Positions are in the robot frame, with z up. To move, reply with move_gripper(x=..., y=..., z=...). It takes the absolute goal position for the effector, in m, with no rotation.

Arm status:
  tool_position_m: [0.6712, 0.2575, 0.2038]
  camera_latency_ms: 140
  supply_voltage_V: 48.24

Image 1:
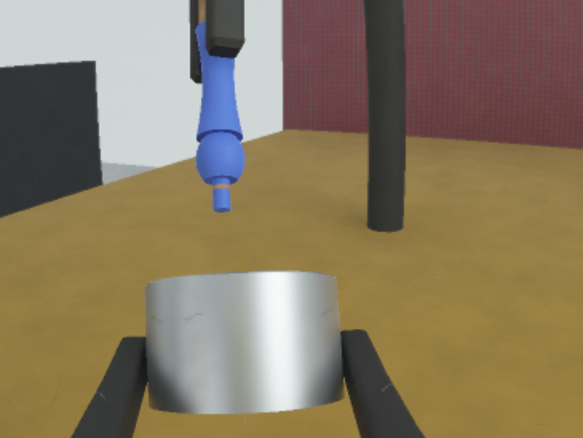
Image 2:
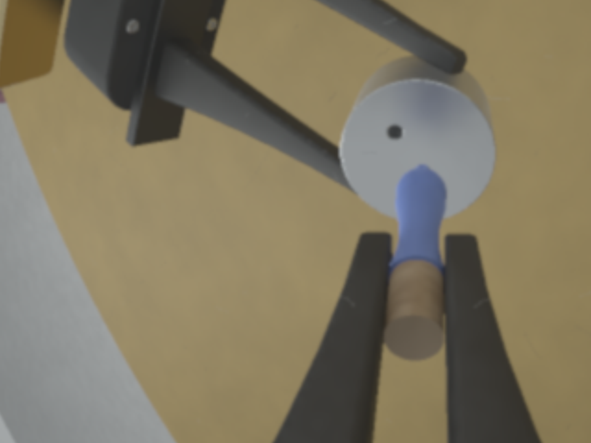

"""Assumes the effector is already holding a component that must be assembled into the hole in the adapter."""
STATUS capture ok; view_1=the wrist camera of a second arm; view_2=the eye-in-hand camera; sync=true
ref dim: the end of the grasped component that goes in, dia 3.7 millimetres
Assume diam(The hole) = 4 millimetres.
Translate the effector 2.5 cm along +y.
move_gripper(x=0.6712, y=0.2825, z=0.2038)
